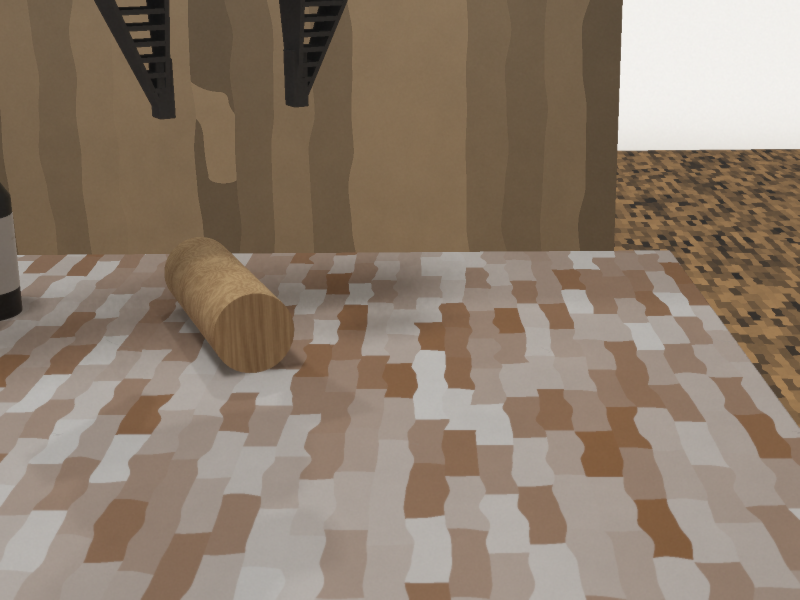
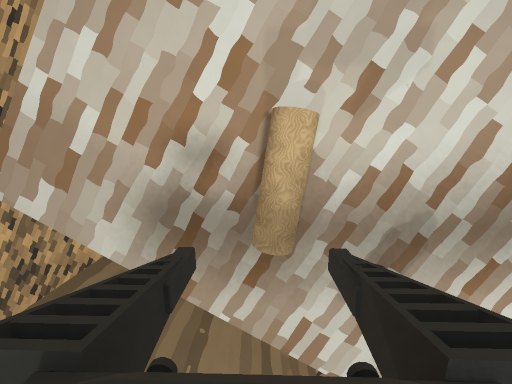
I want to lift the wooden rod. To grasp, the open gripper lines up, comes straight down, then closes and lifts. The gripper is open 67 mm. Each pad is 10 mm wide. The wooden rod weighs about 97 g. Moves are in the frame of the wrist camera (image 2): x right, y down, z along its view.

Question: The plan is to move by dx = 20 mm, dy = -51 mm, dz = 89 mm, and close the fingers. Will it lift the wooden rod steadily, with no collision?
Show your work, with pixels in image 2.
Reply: Open fingertips: (244, 173) and (317, 173)
Their height above the table: 18 mm
Way in: clear.
The fingers overlap it by 23 mm from their tips.
Width at the pads: 41 mm
Once gripped, the pads press on it about 5° from head-on.
Weight: about 97 g
Center of mass: (283, 182), 8 mm horizontally from the middle of where it's gripped
The pads can hold that.
Answer: Yes.

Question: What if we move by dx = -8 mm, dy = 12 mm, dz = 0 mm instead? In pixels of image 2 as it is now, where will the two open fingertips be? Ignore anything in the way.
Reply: (179, 281) and (311, 282)

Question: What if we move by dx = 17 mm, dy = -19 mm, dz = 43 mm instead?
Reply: (236, 213) and (331, 213)
